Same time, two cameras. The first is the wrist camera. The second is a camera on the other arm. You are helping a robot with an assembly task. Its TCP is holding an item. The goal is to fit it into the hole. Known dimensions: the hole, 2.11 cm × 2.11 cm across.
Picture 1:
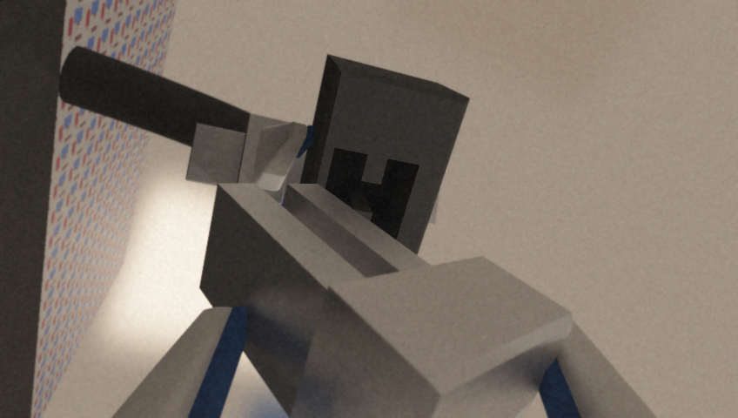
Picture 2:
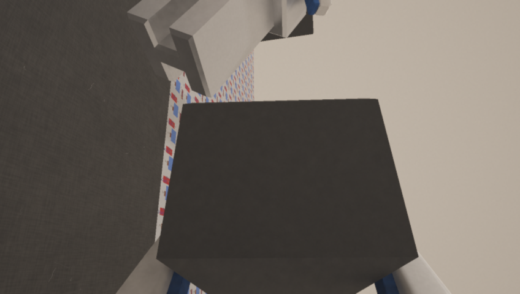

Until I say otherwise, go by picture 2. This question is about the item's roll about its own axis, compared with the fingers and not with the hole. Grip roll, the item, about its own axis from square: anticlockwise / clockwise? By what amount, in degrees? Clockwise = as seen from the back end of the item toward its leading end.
Clockwise, 22 deg

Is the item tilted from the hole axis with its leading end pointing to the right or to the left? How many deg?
Left, 30 deg

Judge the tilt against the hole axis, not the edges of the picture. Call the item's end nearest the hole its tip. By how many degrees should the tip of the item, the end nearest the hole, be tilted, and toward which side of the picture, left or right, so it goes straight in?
30° to the right

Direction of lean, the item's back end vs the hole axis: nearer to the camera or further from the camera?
Nearer

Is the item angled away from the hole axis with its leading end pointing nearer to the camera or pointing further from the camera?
Further

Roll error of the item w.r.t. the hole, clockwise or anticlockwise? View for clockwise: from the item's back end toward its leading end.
Clockwise

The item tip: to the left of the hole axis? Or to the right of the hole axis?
Left

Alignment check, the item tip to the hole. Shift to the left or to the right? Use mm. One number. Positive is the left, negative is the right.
-24
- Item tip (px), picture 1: [258, 231]
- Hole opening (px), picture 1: [367, 197]
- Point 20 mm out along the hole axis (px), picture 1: [382, 234]
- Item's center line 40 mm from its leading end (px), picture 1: [409, 382]
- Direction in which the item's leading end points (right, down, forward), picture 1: [-0.63, -0.44, 0.64]
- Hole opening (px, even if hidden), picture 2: [268, 143]
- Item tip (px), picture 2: [169, 59]
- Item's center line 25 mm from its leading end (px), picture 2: [226, 5]
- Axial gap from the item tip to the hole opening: 24 mm
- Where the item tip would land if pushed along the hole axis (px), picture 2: [151, 142]
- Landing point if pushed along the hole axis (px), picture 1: [265, 184]
